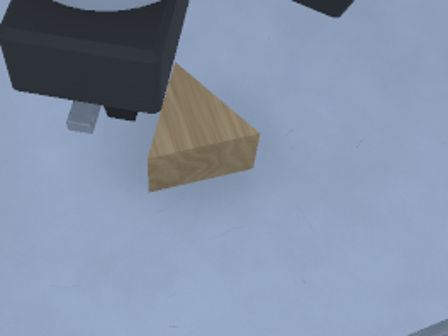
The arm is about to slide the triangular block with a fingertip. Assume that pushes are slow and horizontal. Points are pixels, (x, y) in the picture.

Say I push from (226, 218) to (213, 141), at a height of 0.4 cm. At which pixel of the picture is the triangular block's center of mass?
(192, 134)

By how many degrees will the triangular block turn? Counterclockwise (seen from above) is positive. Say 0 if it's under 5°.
48
